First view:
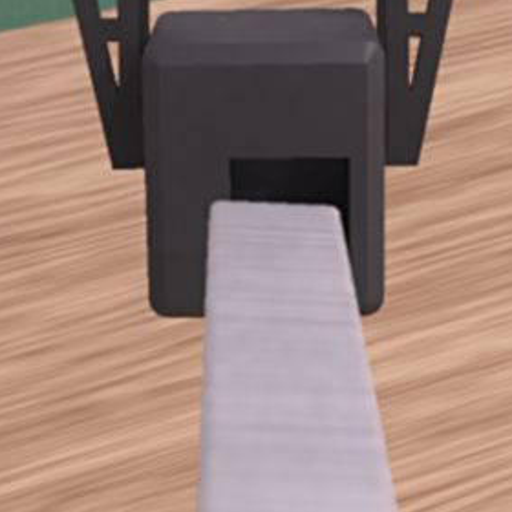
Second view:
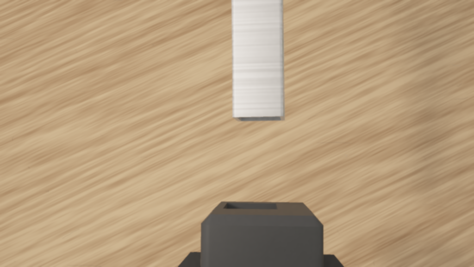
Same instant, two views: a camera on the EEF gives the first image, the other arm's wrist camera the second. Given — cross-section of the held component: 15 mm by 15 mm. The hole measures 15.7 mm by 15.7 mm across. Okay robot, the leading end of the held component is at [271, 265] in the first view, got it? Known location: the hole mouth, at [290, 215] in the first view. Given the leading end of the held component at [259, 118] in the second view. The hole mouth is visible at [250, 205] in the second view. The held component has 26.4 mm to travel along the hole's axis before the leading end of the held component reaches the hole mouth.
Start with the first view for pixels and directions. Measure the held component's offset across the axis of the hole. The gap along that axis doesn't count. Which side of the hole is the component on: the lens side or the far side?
the lens side

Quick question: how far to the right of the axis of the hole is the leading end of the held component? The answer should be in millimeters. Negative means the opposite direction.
-3

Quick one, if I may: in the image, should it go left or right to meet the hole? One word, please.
right

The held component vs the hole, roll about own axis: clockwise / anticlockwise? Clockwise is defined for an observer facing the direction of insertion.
clockwise

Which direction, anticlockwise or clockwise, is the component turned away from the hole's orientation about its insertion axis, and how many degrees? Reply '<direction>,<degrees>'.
clockwise,4

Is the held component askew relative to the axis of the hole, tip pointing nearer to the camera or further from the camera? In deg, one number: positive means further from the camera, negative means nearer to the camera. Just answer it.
-1

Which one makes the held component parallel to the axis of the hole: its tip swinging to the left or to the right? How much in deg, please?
right, 1 degree

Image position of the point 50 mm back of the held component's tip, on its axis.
[282, 435]

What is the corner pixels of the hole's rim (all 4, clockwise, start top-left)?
[229, 158], [350, 156], [350, 272], [231, 273]

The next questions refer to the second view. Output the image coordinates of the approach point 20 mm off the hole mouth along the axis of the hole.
[251, 140]

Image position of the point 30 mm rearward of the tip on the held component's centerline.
[258, 21]

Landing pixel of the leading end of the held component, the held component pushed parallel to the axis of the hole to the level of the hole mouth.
[259, 206]

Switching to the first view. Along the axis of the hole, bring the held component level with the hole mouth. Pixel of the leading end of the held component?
[270, 206]
